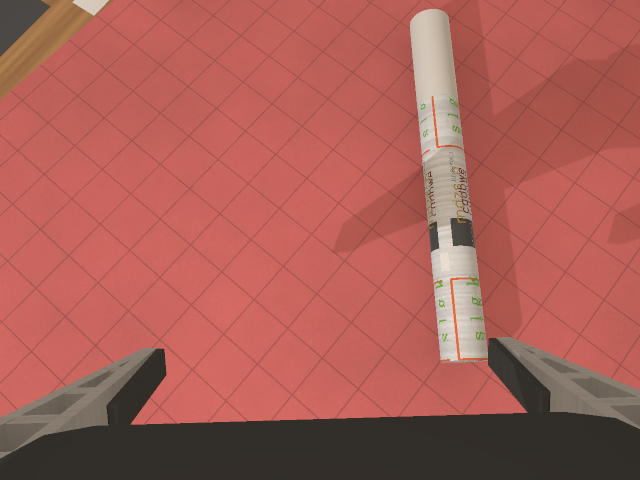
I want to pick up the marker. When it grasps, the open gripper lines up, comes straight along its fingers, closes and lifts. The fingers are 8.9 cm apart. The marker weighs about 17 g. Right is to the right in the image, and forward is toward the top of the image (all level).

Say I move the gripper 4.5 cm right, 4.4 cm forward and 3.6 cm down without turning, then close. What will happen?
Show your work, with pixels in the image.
Open fingertips: (326, 245) and (568, 237)
Their height above the table: 0.9 cm
Way in: clear.
The fingers overlap it by 1.0 cm from their tips.
Width at the pads: 1.5 cm
Once gripped, the pads press on it head-on.
Weight: about 17 g
Center of mass: (444, 173)
The pads can hold that.
Answer: It's held firmly, and lifts cleanly.
